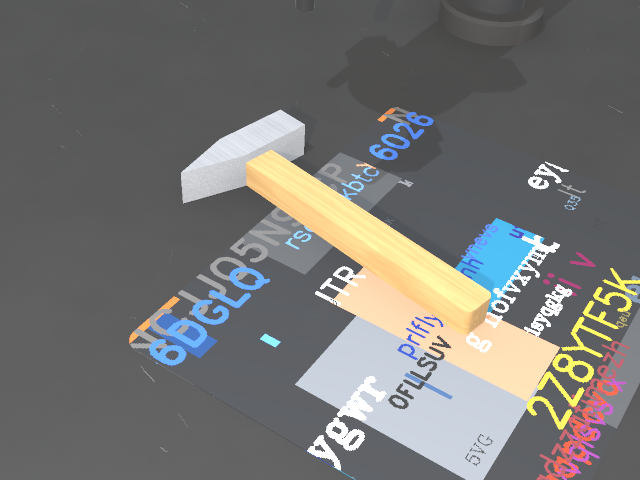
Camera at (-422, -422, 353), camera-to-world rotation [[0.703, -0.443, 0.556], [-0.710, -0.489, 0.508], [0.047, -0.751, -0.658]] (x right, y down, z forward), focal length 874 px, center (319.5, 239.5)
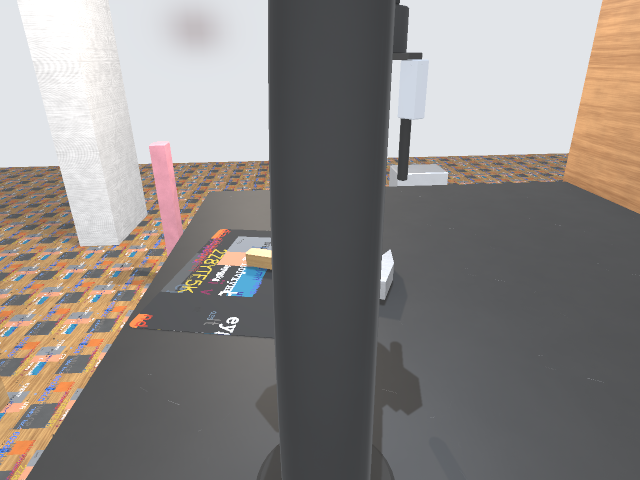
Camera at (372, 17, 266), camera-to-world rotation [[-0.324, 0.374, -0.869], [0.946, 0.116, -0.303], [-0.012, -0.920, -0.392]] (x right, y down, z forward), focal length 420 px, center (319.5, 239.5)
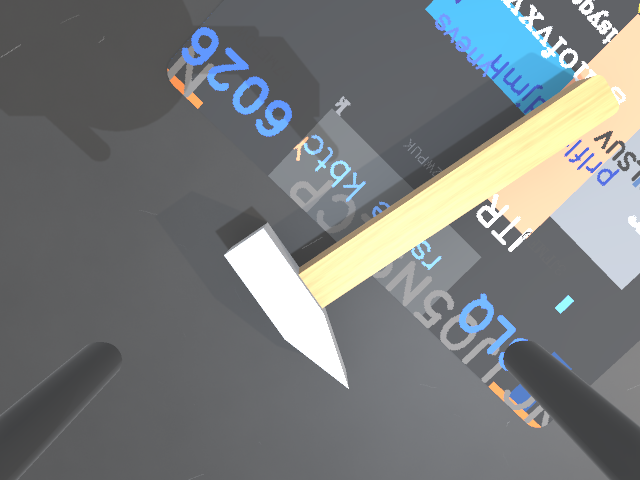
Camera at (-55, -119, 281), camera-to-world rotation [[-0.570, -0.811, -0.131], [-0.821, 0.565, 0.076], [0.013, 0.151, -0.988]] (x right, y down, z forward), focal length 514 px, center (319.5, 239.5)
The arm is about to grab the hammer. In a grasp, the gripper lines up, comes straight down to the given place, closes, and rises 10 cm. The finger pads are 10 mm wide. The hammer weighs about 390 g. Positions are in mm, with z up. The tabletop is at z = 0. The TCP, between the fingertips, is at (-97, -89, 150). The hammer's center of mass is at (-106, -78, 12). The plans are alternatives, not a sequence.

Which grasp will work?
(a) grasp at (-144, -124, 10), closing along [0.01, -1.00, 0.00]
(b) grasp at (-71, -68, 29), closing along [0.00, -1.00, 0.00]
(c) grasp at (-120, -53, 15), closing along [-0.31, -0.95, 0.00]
(c)

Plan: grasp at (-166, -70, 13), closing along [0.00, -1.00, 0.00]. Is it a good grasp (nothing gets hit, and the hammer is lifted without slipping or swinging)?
No.

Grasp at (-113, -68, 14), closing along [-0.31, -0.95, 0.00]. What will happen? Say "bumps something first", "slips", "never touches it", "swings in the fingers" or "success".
success
